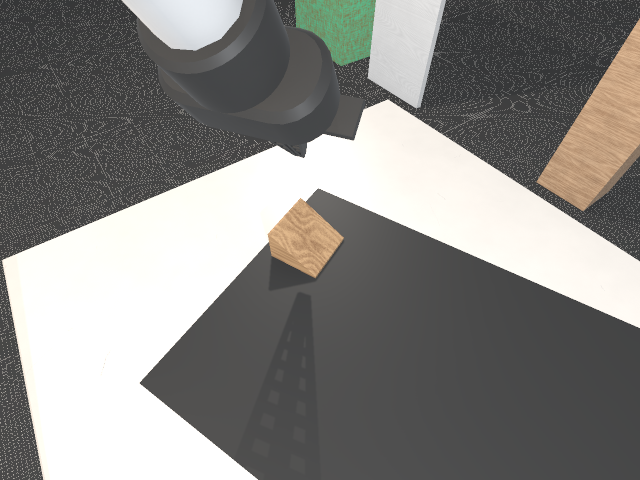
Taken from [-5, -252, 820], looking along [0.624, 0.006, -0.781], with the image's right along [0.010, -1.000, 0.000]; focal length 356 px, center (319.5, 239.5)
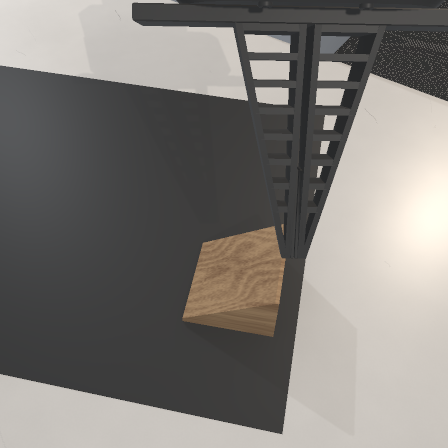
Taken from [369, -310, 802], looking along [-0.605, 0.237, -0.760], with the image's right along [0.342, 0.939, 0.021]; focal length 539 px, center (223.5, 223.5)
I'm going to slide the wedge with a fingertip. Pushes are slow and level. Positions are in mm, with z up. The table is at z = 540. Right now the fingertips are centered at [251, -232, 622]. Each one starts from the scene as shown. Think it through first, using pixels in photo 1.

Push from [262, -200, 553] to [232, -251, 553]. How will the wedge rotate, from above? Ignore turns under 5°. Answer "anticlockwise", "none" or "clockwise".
Center of mass: [301, 237]
Path: [272, 199] to [321, 221]
Looking along the push, its line passes 26 mm left of the center of mass.
Pushing on the left turns it clockwise.
Answer: clockwise

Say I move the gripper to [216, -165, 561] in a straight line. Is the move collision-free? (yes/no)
Path of the gripper's tip: [300, 153] to [231, 228]
Height above the table: 82 mm to 21 mm
Nothing is in the way.
Answer: yes

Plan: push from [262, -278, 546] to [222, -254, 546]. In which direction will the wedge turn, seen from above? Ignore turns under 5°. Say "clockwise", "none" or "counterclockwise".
Center of mass: [301, 237]
Path: [346, 204] to [324, 232]
Looking along the push, its line passes 14 mm left of the center of mass.
Pushing on the left turns it clockwise.
Answer: clockwise

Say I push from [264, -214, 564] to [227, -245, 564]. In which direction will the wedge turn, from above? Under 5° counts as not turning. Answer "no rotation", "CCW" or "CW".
Center of mass: [301, 237]
Path: [285, 190] to [314, 217]
Looking along the push, its line passes 19 mm left of the center of mass.
Pushing on the left turns it clockwise.
Answer: CW

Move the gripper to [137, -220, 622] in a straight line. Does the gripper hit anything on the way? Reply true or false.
Path of the gripper's tip: [300, 153] to [274, 258]
Height above the table: 82 mm to 82 mm
Nothing is in the way.
Answer: false
